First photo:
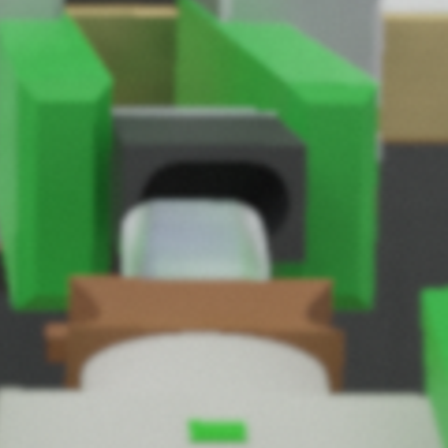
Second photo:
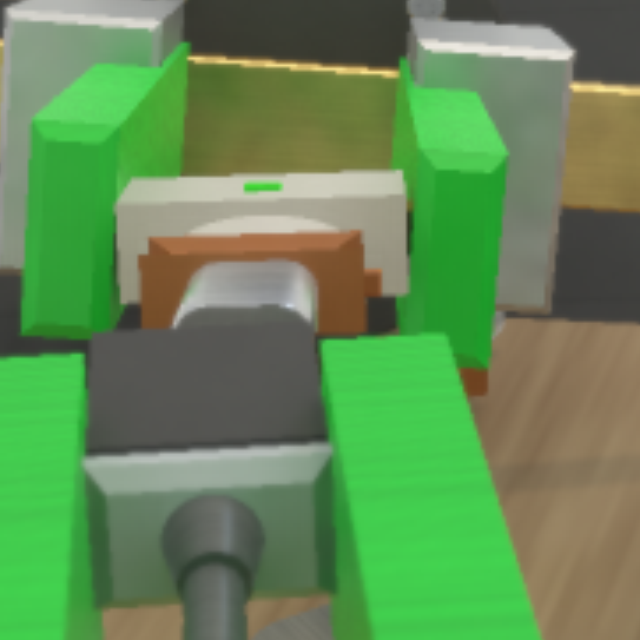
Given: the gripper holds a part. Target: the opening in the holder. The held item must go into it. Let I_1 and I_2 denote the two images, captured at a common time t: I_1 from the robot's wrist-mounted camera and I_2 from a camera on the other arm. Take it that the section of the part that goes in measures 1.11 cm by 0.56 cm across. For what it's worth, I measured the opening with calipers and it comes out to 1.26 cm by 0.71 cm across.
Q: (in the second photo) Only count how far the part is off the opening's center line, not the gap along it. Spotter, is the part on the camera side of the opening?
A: No
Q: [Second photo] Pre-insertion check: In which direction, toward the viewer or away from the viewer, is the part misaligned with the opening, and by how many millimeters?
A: Away from the viewer, 0.7 mm
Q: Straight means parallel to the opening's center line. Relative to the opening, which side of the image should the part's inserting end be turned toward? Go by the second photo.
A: Right
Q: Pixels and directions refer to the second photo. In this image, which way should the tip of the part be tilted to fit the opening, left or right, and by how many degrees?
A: Right, 4 degrees
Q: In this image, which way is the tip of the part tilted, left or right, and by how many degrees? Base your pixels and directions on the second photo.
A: Left, 4 degrees
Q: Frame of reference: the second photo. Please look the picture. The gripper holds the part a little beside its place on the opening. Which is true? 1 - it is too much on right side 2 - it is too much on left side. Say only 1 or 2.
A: 1
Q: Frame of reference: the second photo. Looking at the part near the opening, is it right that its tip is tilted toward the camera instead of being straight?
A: Yes
